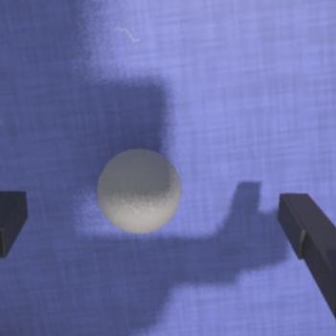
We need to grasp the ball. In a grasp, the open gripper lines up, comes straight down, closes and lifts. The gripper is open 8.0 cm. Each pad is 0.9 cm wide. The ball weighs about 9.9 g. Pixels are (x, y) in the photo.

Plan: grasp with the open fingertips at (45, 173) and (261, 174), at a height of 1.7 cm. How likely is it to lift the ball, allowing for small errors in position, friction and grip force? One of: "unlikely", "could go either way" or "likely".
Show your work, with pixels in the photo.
Way in: clear.
The fingers overlap it by 1.5 cm from their tips.
Width at the pads: 3.0 cm
Once gripped, the pads press on it about 15° from head-on.
Weight: about 9.9 g
Center of mass: (139, 190), 0.7 cm horizontally from the middle of where it's gripped
The pads can hold that.
Answer: likely
